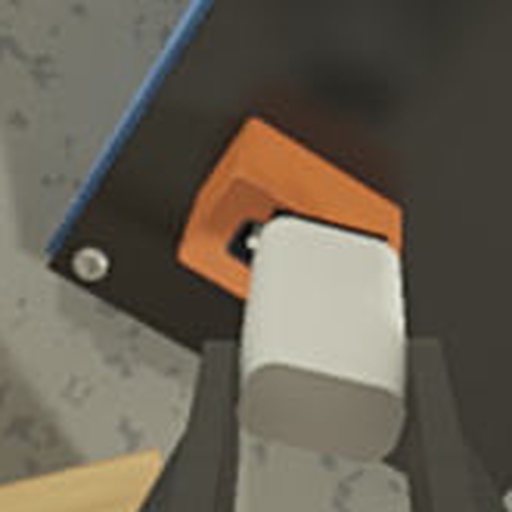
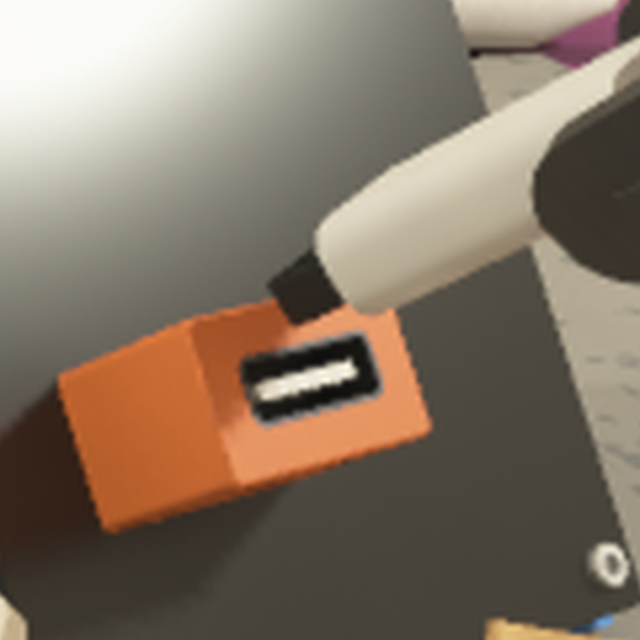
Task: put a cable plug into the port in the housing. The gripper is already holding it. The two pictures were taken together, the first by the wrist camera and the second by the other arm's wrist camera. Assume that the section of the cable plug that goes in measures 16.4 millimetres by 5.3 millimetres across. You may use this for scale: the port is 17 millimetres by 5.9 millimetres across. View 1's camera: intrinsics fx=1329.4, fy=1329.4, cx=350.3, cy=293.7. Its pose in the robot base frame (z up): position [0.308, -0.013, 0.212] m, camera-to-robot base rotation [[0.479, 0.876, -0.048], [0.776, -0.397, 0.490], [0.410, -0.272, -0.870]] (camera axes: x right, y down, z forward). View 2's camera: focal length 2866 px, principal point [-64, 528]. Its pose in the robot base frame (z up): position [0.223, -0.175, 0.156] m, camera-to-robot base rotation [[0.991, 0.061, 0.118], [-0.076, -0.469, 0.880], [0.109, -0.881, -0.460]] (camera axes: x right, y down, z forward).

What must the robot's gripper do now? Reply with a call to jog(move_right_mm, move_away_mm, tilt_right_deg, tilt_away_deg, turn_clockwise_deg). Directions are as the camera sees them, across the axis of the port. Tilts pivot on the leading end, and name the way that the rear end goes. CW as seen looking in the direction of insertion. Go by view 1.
jog(-4.6, 8.0, -2, 2, 18)

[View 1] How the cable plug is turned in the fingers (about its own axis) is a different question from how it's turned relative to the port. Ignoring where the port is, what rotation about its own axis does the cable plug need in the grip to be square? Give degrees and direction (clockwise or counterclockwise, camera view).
15.5° counterclockwise

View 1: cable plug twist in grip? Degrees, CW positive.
+15.5°

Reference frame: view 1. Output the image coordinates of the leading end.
[326, 237]

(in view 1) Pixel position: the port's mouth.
[288, 265]

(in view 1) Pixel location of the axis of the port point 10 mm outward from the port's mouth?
[282, 299]

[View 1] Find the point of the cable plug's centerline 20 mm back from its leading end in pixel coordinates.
[324, 304]

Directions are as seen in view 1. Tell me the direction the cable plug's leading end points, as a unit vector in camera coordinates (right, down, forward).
[0.00, -0.45, 0.89]

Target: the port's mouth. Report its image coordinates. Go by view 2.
[312, 378]

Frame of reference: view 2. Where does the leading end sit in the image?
[325, 271]

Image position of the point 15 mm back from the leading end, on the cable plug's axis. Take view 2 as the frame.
[433, 217]

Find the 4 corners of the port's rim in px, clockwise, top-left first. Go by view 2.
[240, 364], [363, 334], [381, 391], [259, 423]

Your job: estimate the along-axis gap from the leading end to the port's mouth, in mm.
5

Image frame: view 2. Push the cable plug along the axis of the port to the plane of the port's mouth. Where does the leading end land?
[290, 286]

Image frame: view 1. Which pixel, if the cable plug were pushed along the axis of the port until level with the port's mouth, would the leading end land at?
[328, 220]
